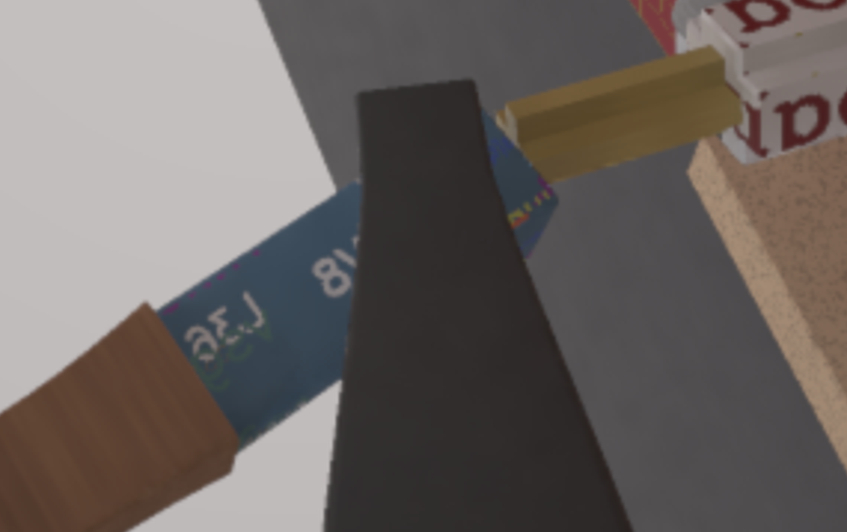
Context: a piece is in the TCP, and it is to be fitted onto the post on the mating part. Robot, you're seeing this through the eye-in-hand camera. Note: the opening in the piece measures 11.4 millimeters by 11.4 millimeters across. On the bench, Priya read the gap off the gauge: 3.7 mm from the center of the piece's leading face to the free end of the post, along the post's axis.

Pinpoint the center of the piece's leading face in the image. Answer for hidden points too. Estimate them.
x=498, y=174
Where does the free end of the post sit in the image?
x=513, y=148
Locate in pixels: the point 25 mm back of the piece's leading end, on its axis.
x=335, y=286
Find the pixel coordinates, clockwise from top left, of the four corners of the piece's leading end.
x=466, y=86, x=562, y=198, x=529, y=259, x=440, y=152
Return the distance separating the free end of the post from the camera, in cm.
19.8 cm
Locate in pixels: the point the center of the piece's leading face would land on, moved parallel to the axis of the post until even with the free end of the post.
x=525, y=166
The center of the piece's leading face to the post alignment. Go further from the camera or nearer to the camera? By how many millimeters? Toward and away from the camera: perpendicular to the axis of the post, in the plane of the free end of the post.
further, 3 mm
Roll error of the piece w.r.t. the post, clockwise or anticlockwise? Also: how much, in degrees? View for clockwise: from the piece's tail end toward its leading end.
clockwise, 30°
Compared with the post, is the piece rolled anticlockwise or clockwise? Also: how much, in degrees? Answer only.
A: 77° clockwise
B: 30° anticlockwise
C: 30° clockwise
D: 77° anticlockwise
C
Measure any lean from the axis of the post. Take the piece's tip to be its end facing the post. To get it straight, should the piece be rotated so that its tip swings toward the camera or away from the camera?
Toward the camera
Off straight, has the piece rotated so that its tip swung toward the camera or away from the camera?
Away from the camera
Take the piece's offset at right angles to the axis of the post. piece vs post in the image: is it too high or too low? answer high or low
low
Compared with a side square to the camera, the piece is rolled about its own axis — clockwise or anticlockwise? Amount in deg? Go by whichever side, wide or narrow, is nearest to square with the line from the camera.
anticlockwise, 14°
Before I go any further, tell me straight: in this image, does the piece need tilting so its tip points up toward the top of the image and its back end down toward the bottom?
No
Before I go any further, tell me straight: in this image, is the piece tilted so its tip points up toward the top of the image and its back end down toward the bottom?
Yes
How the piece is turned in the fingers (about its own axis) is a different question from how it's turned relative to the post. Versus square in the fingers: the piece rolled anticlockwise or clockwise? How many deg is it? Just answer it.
clockwise, 29°
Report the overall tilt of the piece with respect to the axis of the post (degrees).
20°
